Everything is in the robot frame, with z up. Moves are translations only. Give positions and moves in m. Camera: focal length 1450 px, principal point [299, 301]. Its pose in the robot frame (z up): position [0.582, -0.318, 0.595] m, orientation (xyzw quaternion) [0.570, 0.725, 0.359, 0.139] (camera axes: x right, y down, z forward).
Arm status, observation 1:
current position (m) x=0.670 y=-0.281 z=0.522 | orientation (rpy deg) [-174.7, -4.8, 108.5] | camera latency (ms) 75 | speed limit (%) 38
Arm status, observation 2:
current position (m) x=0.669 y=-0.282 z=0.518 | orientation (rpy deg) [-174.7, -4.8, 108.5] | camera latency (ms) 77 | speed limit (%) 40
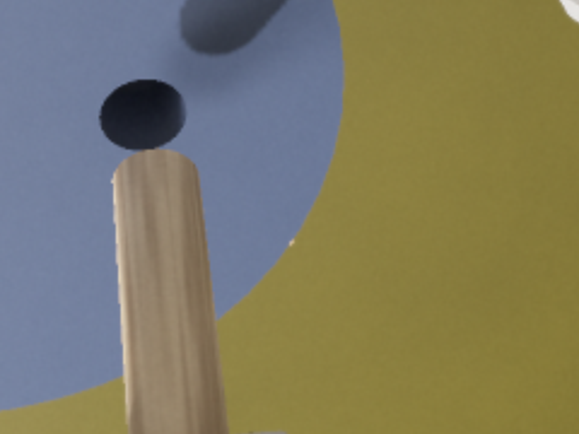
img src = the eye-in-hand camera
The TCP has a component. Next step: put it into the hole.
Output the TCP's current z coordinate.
0.518
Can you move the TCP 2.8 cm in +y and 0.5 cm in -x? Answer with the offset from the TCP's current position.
x=-0.005 y=0.028 z=0.000
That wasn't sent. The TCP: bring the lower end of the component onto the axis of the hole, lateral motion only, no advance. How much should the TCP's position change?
x=0.000 y=0.000 z=0.000
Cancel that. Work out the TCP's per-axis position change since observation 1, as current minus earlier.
x=-0.001 y=-0.001 z=-0.004
